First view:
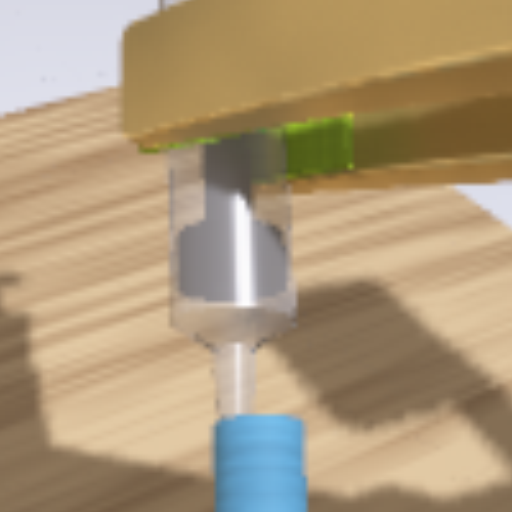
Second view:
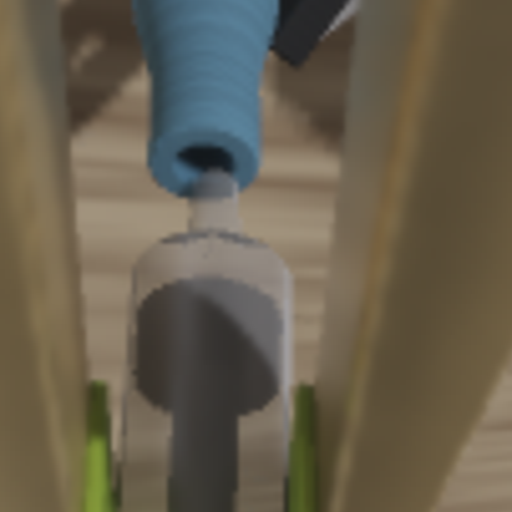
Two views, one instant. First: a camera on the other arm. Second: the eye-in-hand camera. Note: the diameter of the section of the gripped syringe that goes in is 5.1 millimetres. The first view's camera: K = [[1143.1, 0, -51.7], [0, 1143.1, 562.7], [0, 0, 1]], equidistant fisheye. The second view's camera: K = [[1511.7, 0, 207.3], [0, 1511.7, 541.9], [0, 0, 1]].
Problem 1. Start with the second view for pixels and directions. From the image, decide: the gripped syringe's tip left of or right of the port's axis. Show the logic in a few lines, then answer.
Tip at (215, 185), port at (204, 166)
Gap along the axis ≈ 0.2 mm
Pushed straight in, it lands at (215, 184)
Its miss has a component of 11.6 px right
Scale that way ≈ 10.98 px/mm
Offset = 11.6 / 10.98 = 1.1 mm
Final answer: right

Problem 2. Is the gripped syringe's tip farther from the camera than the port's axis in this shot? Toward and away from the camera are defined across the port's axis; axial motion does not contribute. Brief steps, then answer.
The second view: tip at (215, 185), port at (204, 166)
The first view: tip at (235, 420), port at (258, 421)
Let g be the gap along the axis, d the offset away from the second view's camera, and s the offset to the right in the second view
s ≈ 1.1 mm
In the second view it looks 1.7 mm out along the axis: 0.74 g + 0.67 d = 1.7
In the first view it looks 0.2 mm out along the axis: 0.99 g - 0.08 d + 0.14 s = 0.2
Solving: g = 0.2 mm, d = 2.3 mm
Final answer: yes
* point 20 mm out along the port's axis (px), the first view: (250, 248)
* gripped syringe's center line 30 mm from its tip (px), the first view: (227, 169)
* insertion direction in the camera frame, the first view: [0.00, 1.00, -0.04]
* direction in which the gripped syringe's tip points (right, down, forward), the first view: [-0.02, 1.00, -0.06]
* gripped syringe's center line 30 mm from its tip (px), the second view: (203, 465)
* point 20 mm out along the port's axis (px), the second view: (202, 347)
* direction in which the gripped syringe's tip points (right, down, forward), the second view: [0.04, -0.88, 0.48]
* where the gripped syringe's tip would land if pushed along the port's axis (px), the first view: (235, 422)
